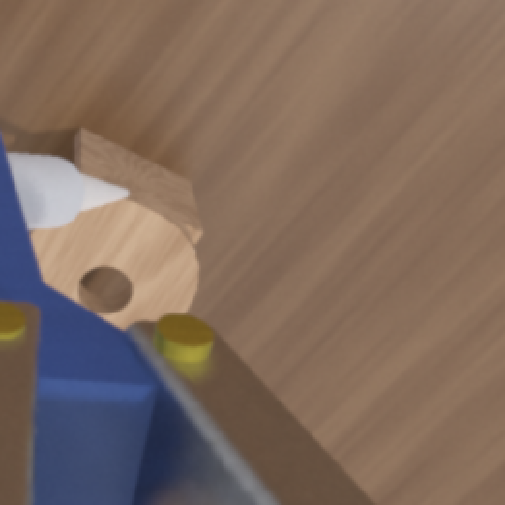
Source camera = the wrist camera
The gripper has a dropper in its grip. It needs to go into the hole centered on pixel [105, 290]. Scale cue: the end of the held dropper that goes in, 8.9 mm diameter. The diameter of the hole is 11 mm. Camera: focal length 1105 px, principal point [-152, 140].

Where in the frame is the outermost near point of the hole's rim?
[103, 266]
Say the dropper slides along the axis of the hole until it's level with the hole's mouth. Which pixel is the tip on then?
[123, 184]
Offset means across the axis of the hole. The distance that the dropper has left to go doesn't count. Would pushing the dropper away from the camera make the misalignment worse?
No
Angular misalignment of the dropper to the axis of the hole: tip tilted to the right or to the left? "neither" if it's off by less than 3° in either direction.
right
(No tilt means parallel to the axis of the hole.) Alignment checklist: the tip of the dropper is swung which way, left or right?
right
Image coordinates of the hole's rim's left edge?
[77, 291]
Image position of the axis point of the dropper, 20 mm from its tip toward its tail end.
[88, 192]
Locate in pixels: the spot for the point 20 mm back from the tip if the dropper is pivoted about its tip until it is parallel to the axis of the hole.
[128, 235]
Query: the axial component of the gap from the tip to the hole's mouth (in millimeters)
4.7
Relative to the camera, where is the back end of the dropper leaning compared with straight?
Toward the camera
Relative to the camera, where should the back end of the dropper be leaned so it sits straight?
Away from the camera
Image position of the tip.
[124, 193]
